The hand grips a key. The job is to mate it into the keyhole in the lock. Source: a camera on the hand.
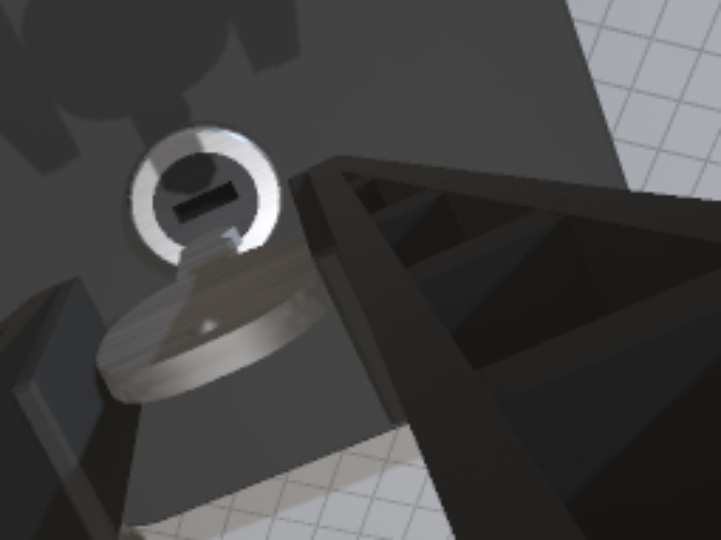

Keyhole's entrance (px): (205, 202)
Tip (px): (214, 239)
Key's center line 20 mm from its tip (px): (214, 285)
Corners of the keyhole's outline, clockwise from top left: (171, 207), (231, 180), (239, 198), (180, 224)
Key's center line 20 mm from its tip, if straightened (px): (223, 307)
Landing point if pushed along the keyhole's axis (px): (211, 214)
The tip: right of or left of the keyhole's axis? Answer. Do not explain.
Right
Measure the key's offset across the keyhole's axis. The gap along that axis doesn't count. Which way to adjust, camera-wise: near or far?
Near.
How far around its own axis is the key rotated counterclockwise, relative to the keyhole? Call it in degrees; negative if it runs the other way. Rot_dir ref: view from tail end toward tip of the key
1
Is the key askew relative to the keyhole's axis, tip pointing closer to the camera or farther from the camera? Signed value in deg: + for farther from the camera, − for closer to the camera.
8
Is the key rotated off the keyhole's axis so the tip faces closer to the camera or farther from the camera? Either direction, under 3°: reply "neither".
Farther
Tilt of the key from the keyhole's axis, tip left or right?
Right
